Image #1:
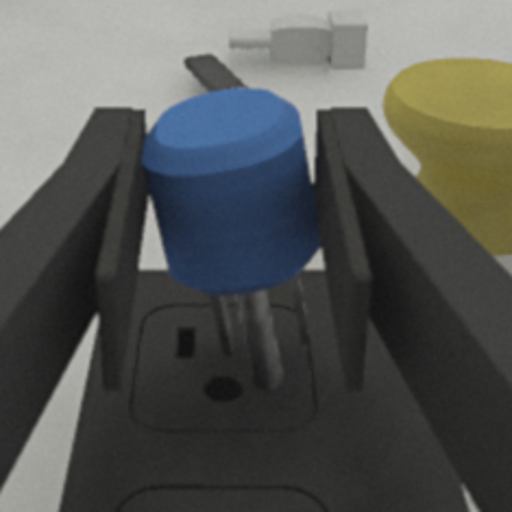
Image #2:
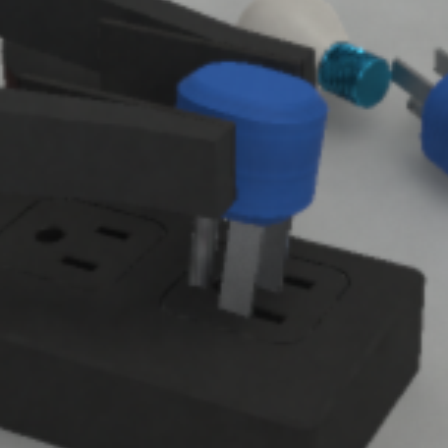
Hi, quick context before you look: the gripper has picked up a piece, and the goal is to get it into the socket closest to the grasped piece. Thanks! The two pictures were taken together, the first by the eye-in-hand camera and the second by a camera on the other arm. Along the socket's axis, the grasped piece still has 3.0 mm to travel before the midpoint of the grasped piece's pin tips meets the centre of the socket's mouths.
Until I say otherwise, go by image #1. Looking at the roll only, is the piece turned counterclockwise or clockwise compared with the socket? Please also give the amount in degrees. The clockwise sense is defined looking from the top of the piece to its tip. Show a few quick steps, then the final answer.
Across its tip, its midline runs from [223, 366] to [312, 352]
Matched to the socket, that would run from [223, 365] to [312, 352]
So it's rolled about 0°
Answer: 0°
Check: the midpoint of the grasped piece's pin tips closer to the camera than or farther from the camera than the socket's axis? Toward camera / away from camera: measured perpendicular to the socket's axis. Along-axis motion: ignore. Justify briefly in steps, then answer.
Image #1: tip at [267, 359], socket at [223, 362]
Image #2: tip at [226, 292], socket at [256, 290]
Let g be the gap along the axis, d the offset away from image #1's camera, and s the offset to the right in image #1
s ≈ 7.0 mm
In image #1 it looks 0.5 mm out along the axis: 0.77 g + 0.64 d - 0.02 s = 0.5
In image #2 it looks -0.3 mm out along the axis: 0.83 g - 0.26 d - 0.49 s = -0.3
Solving: g = 3.0 mm, d = -2.6 mm
Answer: closer
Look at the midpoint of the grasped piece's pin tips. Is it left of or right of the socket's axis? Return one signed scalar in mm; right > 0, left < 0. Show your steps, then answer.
Tip at [267, 359], socket at [223, 362]
Gap along the axis ≈ 3.0 mm
Pushed straight in, it lands at [267, 374]
Its miss has a component of 43.8 px right
Scale that way ≈ 6.21 px/mm
Offset = 43.8 / 6.21 = 7.1 mm
Answer: 7.1
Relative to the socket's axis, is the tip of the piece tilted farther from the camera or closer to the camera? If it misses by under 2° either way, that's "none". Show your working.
If it were straight, the piece would be seen about 51° from end-on
It's seen about 54° from end-on
Its top leans 54 - 51 = 3° farther from the camera, so its tip points closer to the camera
Answer: closer
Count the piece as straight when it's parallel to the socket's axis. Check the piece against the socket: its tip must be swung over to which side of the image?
Left
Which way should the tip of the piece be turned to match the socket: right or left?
Left
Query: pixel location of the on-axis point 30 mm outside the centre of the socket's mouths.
[223, 201]
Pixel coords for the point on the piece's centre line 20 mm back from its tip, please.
[245, 249]
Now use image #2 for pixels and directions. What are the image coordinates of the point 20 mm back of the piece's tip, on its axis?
[239, 195]
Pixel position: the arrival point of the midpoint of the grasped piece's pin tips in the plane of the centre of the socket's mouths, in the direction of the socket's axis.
[226, 305]
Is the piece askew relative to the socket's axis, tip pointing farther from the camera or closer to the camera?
closer
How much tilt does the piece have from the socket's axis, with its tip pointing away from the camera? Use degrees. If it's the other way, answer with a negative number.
-8
